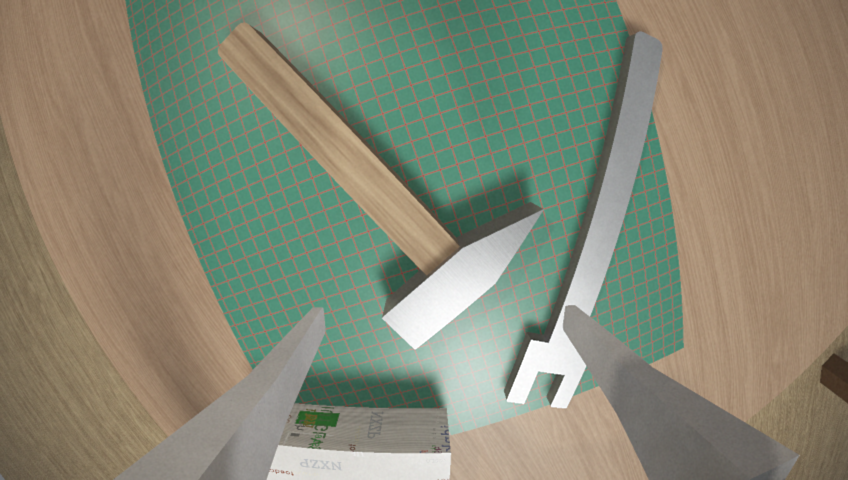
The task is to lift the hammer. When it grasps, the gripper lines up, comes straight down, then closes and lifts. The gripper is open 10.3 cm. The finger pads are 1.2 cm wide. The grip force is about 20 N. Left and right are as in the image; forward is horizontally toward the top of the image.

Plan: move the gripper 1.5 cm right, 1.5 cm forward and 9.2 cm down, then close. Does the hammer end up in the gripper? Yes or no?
No

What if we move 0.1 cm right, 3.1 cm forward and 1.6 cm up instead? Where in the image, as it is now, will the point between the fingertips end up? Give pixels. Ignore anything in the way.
(453, 259)

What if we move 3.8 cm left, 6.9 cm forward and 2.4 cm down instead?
(359, 149)

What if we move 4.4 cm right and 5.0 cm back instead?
(534, 408)

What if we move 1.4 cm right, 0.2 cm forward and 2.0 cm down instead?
(474, 297)

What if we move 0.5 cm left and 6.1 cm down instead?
(431, 273)

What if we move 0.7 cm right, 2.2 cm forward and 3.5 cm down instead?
(456, 247)

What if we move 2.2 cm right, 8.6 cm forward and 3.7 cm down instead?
(489, 115)

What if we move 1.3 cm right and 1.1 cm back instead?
(476, 341)
